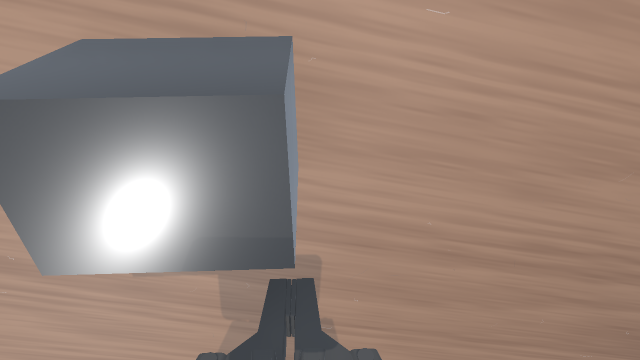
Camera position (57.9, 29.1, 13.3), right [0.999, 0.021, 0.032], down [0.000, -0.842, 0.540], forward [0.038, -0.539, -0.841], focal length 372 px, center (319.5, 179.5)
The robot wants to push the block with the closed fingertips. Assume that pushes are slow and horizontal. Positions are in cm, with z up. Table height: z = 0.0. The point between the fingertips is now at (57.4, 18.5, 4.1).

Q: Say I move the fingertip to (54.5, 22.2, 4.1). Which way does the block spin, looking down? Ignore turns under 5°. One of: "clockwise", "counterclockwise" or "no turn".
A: no turn

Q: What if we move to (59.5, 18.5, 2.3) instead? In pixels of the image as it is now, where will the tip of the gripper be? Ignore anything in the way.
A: (346, 253)

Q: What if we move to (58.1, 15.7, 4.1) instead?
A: (311, 337)

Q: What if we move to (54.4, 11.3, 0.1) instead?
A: (243, 323)

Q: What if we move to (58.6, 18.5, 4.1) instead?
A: (327, 289)

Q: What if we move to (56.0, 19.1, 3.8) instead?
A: (252, 271)

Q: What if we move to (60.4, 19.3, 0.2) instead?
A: (363, 206)
